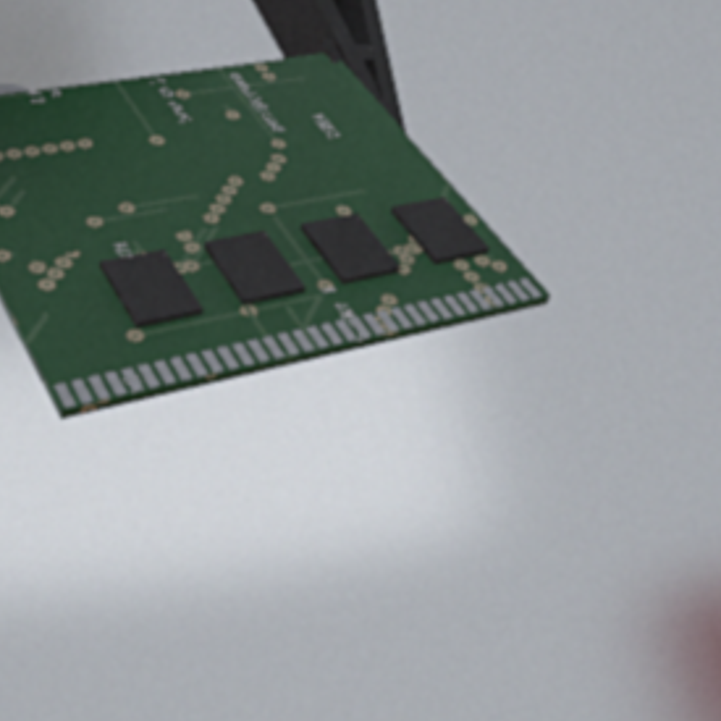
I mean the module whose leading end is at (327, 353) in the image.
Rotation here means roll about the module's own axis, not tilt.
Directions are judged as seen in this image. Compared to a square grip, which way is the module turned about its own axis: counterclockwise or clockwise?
Counterclockwise
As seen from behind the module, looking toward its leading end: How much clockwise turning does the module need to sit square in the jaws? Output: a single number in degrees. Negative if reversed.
-11
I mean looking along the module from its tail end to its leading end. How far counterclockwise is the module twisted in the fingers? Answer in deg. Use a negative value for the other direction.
-11
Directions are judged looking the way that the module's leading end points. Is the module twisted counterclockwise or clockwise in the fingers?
Clockwise
